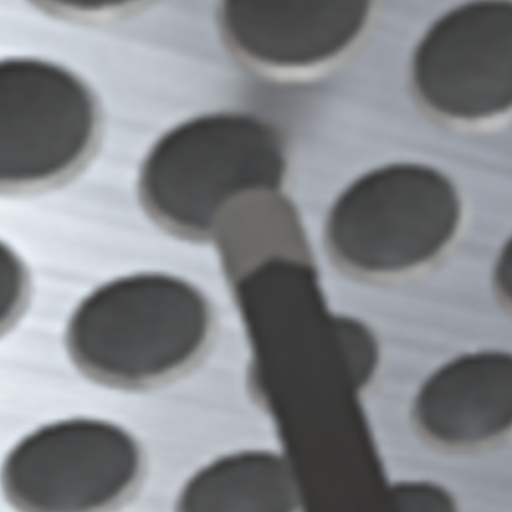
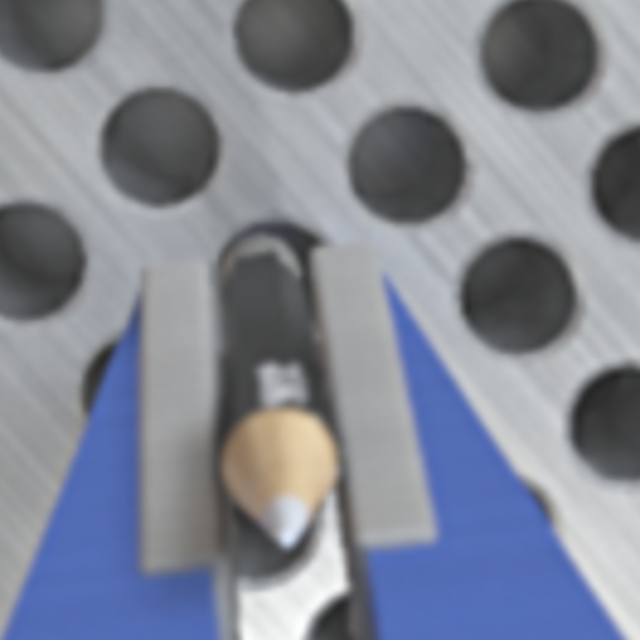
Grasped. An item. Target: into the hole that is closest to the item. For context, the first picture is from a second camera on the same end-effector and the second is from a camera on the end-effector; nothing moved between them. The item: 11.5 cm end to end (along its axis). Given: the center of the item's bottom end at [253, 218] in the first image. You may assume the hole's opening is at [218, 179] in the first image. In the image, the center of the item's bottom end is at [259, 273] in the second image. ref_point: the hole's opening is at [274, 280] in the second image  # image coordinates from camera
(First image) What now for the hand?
Move the item 2.1 mm left. Then push it straight in.
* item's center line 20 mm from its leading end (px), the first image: [296, 350]
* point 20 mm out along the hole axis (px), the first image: [257, 306]
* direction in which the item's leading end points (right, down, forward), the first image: [-0.29, -0.68, 0.67]
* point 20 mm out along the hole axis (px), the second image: [279, 306]
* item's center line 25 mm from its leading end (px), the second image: [263, 306]
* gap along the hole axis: 5.9 mm
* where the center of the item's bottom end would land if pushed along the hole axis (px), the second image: [259, 266]
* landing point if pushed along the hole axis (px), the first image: [241, 182]
